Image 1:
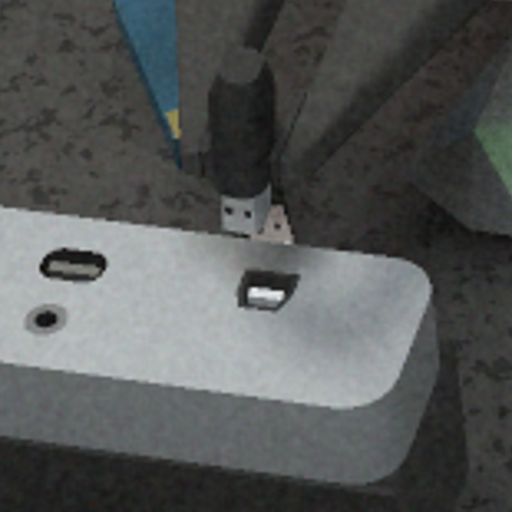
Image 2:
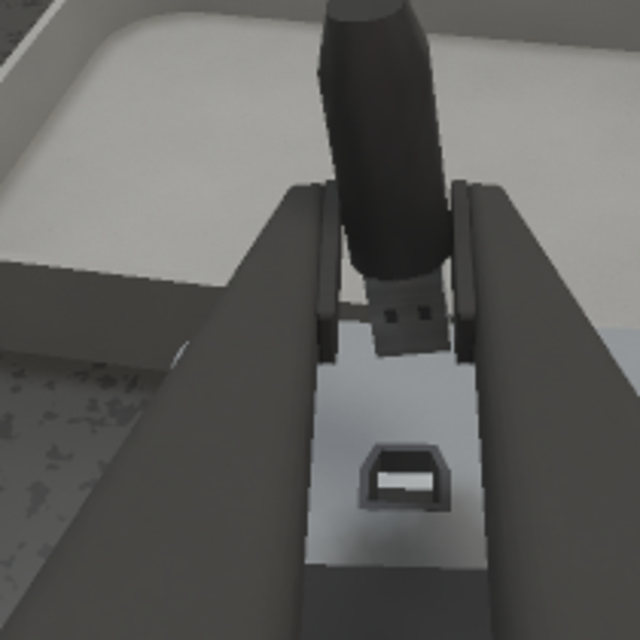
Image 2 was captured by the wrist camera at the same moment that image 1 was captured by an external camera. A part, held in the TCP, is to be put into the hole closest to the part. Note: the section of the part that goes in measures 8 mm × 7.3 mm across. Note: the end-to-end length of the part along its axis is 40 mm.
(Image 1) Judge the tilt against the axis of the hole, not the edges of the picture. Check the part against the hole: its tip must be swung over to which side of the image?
Right
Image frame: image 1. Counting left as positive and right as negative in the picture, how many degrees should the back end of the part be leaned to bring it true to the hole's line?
5°
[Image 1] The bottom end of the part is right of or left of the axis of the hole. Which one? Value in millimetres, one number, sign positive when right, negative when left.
-1.7
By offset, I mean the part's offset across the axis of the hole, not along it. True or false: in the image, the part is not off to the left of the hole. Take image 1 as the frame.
False
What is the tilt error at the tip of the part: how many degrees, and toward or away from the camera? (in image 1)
6° away from the camera
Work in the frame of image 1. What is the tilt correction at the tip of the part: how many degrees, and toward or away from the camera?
6° toward the camera
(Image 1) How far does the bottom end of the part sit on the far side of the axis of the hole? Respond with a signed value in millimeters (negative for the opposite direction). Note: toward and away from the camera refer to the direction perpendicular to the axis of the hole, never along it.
-1.9
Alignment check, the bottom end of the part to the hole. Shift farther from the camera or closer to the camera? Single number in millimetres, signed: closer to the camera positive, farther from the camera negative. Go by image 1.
-1.9
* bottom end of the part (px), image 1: (244, 218)
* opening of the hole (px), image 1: (265, 290)
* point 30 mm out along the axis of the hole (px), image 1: (246, 170)
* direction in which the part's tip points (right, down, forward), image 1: [-0.09, 0.73, 0.68]
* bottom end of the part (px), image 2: (413, 334)
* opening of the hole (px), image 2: (405, 476)
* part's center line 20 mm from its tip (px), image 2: (391, 180)
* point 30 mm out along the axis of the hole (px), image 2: (406, 282)
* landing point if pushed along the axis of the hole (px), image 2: (412, 460)
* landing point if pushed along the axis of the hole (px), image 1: (257, 299)
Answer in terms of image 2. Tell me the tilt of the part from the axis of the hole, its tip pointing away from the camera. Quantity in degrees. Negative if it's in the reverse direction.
-4
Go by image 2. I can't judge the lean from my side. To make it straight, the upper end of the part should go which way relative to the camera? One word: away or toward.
toward
